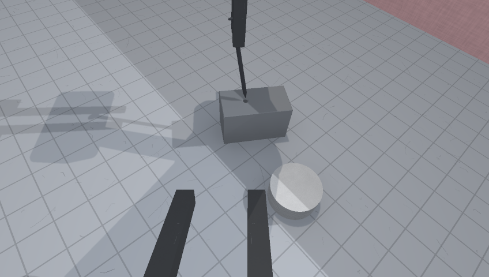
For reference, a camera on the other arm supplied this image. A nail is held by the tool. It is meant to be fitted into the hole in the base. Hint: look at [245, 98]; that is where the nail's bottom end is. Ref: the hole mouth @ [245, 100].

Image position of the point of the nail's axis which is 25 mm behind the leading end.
[242, 75]
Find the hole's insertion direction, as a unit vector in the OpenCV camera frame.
[-0.06, 0.59, 0.80]
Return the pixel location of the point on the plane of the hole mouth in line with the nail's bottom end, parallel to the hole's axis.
[245, 100]
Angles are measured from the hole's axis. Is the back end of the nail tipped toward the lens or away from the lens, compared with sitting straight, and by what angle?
Away from the lens, 18.5°
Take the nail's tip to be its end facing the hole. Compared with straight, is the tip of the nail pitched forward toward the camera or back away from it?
The tip is pitched forward toward the camera.
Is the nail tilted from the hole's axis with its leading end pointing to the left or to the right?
right
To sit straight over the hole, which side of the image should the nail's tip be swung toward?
Left
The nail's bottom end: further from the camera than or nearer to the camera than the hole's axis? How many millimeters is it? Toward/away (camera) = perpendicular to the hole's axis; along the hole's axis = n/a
0 mm
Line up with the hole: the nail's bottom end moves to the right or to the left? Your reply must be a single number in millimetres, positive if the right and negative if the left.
0
